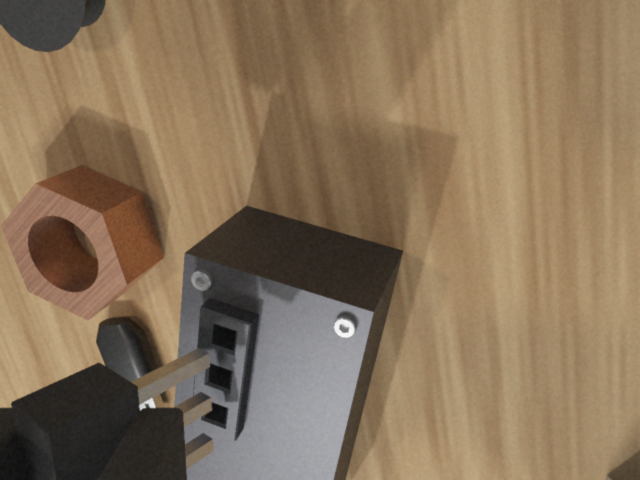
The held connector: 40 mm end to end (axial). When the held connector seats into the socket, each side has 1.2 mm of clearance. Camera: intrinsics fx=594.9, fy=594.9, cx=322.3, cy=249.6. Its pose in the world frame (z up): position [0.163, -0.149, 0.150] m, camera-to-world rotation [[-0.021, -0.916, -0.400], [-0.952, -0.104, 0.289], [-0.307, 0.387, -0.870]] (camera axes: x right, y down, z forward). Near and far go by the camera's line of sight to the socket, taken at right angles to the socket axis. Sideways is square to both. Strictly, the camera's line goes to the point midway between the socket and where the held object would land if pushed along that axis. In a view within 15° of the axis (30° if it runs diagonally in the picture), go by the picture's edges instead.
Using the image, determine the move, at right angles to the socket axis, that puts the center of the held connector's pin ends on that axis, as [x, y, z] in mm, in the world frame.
[0.7, 1.0, 0.0]

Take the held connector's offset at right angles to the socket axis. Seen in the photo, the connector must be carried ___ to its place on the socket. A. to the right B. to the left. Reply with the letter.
B

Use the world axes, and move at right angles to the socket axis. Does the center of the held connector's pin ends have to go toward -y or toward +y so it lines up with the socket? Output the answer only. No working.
+y

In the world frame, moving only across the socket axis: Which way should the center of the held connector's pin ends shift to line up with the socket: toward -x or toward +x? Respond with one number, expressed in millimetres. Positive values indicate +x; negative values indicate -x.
1

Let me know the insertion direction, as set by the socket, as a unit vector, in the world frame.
[0.00, 0.00, -1.00]

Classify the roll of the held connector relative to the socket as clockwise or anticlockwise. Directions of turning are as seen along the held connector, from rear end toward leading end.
anticlockwise

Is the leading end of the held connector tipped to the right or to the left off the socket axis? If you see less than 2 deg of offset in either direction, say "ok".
right

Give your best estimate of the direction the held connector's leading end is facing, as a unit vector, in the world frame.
[-0.06, -0.35, -0.93]

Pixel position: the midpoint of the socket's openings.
[218, 377]

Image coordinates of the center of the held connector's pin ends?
[206, 400]

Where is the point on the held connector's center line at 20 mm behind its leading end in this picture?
[134, 443]

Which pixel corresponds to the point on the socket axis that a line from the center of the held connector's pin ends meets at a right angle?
[202, 397]

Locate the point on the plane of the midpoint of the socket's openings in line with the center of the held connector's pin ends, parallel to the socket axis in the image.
[222, 380]

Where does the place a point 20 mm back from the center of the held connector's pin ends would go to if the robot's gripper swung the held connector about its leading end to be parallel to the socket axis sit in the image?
[160, 458]

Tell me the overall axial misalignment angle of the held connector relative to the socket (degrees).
21
